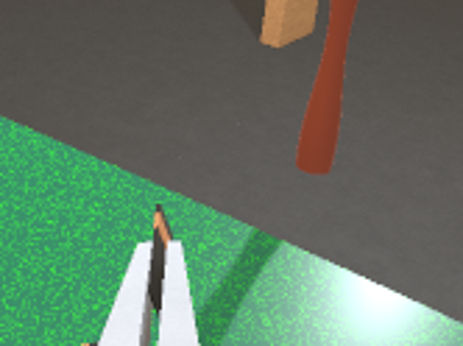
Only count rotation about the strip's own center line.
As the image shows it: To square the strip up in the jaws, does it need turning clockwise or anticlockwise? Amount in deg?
17.9° clockwise
